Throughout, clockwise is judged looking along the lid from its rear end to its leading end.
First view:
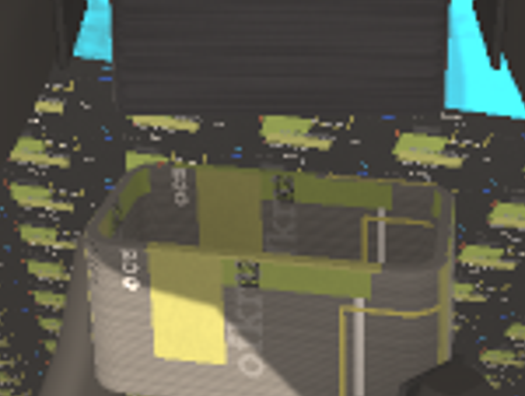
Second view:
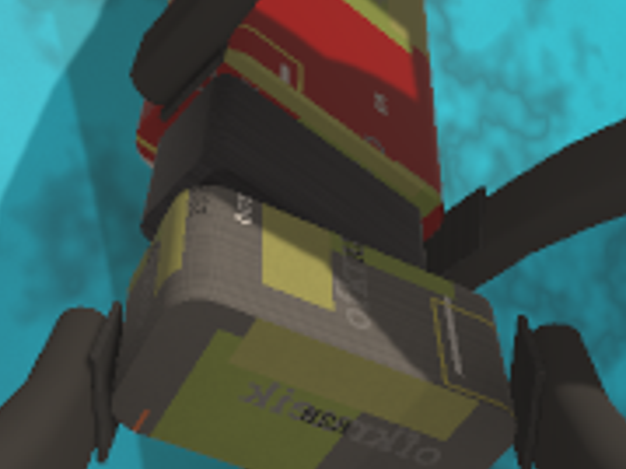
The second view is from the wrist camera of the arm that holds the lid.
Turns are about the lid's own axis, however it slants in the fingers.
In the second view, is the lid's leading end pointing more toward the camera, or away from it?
away

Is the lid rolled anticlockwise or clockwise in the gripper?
clockwise
